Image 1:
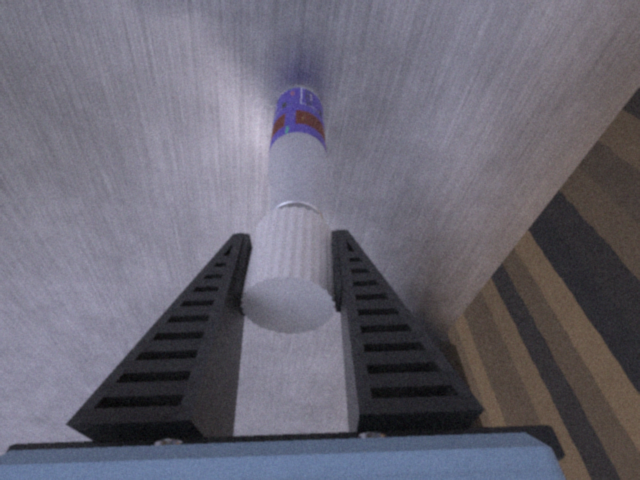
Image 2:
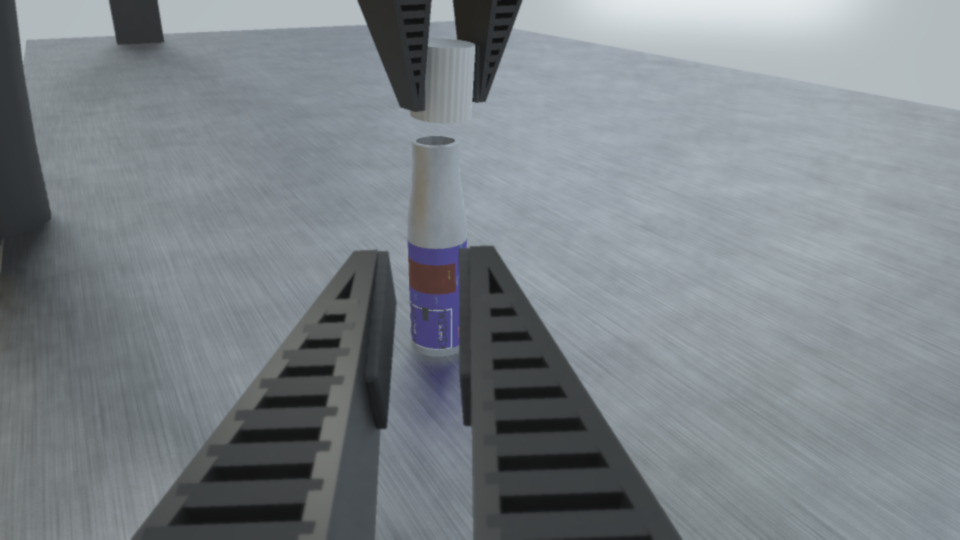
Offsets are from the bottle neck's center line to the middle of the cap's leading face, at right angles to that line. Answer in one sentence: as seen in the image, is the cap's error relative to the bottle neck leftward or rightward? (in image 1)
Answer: Its error is leftward.
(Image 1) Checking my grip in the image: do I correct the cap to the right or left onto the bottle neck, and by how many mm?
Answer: Right, 0.6 mm
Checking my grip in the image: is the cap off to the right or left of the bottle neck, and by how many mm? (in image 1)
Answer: Left, 0.6 mm
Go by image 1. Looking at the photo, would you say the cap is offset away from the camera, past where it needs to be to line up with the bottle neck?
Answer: No
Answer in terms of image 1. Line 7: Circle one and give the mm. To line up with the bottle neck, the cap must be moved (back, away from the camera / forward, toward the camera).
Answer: Back, away from the camera, 4.1 mm
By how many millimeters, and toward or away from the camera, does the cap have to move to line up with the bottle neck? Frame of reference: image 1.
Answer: 4.1 mm away from the camera.
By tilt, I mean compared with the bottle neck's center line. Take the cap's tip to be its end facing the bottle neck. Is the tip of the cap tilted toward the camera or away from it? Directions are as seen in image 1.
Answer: away
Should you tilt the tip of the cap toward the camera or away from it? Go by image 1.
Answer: toward
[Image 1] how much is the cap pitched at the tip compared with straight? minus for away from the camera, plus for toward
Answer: -3°
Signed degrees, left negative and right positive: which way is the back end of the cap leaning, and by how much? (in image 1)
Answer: -2°
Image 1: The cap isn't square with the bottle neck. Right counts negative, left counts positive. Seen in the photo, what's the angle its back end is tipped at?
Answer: 2°
